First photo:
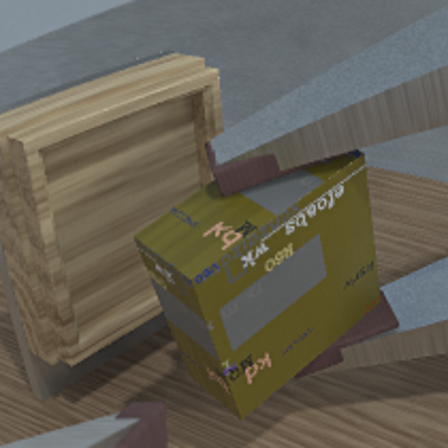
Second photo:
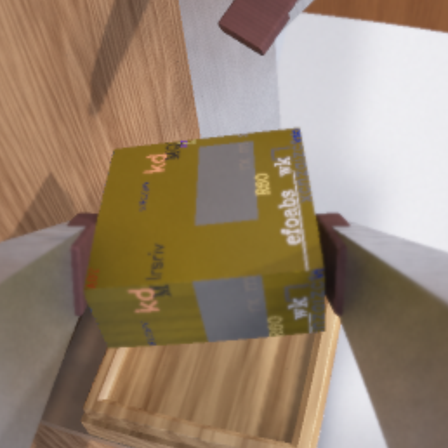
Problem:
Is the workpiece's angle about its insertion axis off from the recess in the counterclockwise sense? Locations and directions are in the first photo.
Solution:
Yes.
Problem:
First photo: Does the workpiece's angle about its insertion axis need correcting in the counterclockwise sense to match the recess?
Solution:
No.
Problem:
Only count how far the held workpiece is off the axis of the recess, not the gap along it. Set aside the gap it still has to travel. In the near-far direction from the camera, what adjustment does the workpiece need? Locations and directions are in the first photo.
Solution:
Move it farther from the camera.
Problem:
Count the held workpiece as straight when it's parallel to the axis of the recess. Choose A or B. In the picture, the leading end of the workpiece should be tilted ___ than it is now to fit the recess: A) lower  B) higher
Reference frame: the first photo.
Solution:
A
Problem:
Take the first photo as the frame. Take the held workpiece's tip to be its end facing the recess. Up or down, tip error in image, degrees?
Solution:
Up 10°
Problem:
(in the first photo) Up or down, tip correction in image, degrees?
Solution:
Down 10°
